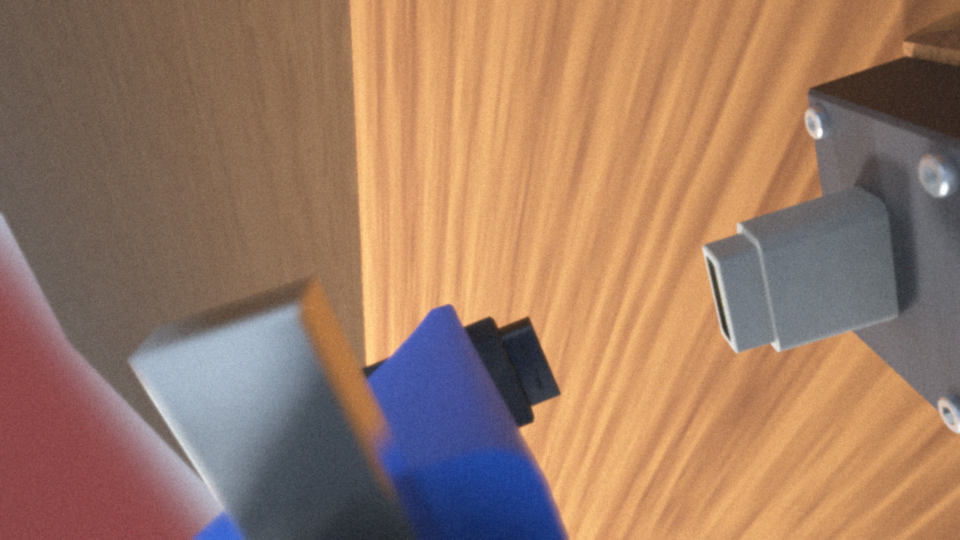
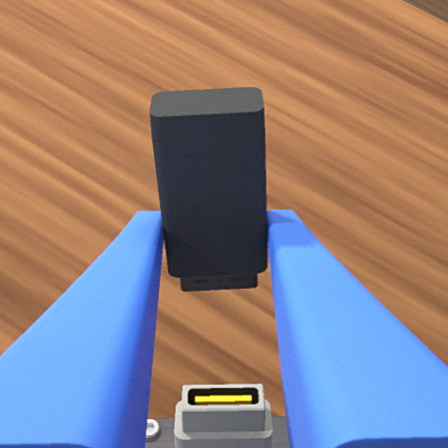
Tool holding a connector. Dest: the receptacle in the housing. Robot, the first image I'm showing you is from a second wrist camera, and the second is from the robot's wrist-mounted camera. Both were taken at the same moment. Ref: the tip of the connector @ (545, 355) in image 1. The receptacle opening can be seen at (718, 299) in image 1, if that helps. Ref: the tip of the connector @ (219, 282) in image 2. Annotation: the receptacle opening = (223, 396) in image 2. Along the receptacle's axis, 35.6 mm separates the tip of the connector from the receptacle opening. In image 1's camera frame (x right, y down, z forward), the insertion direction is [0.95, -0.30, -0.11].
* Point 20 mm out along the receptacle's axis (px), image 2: (223, 335)
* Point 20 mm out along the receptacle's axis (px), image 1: (619, 329)
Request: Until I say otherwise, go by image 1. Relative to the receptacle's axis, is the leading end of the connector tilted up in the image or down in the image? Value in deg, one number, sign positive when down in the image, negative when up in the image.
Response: -5
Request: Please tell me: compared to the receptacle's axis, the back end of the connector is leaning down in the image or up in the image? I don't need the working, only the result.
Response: Down
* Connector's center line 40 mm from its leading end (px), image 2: (209, 135)
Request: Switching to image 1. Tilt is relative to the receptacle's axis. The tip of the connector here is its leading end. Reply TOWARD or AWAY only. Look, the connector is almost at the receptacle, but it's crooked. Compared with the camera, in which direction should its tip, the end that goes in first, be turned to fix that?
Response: TOWARD
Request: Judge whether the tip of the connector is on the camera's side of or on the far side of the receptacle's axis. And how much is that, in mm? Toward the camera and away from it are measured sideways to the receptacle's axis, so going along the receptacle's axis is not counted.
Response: Far side, 0.5 mm
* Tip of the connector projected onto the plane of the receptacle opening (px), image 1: (719, 302)
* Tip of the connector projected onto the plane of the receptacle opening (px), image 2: (220, 395)
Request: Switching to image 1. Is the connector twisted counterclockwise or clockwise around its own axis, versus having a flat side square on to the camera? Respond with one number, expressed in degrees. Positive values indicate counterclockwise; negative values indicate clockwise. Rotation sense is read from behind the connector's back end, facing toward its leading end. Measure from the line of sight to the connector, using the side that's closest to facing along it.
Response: -31
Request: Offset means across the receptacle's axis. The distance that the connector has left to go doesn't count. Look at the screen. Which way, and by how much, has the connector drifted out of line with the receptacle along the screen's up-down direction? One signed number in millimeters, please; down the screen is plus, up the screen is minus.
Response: +0.6 mm
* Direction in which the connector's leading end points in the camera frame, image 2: [0.05, 0.87, 0.49]
